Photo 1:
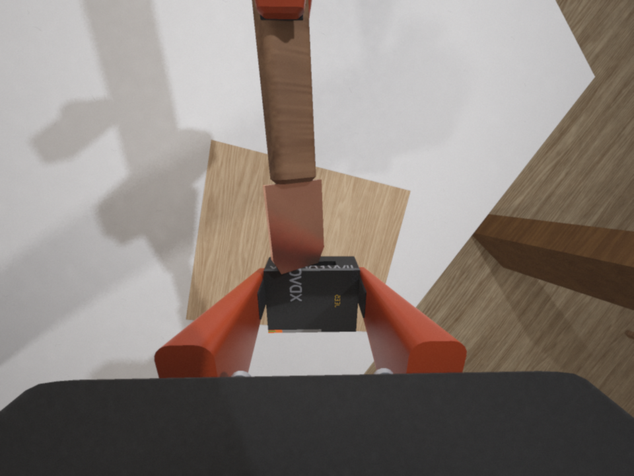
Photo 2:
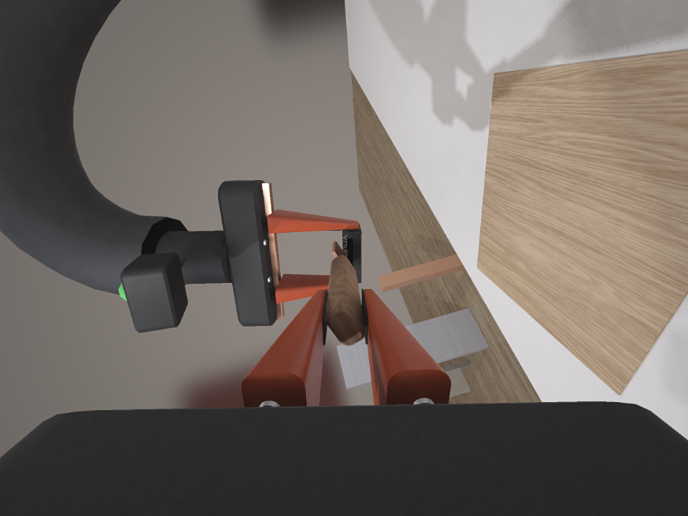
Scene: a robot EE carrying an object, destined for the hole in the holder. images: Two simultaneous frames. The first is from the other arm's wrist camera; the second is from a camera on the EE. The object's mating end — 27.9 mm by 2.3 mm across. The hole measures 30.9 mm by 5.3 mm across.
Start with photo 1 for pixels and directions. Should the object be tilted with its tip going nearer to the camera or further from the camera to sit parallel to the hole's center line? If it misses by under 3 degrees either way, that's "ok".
ok

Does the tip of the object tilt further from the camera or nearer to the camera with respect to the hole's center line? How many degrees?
Nearer, 0.4 degrees

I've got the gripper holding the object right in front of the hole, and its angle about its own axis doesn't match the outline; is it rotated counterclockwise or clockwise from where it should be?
It's rotated 31.5° counterclockwise from where it should be.

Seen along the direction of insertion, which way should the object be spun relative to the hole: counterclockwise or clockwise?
It should be spun clockwise.

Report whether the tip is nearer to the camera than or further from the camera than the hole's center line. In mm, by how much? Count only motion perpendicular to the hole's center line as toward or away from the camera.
Nearer, 6 mm

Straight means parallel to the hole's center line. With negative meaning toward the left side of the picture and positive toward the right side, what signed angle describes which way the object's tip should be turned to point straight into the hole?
-2.5°

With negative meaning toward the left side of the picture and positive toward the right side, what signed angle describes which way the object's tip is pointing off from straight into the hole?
+2.5°

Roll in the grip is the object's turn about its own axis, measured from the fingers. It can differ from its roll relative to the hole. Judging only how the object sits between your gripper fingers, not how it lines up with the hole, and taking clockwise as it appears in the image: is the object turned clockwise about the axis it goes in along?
No

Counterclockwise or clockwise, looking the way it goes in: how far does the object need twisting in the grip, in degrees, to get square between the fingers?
clockwise, 31.5 degrees

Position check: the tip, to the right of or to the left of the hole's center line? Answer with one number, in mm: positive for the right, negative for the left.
-3

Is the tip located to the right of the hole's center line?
No
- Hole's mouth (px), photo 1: (306, 263)
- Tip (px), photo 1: (300, 267)
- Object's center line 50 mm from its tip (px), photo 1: (292, 162)
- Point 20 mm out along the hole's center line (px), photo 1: (305, 226)
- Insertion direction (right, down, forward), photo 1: [0.00, 0.94, 0.33]
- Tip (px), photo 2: (343, 252)
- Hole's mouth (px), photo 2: (350, 255)
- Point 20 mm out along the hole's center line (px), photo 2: (350, 263)
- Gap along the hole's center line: 1 mm
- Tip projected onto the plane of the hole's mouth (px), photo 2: (343, 252)
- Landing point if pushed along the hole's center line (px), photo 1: (300, 268)

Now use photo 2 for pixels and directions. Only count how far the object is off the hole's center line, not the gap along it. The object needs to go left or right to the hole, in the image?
Right

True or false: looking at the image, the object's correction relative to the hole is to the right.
True
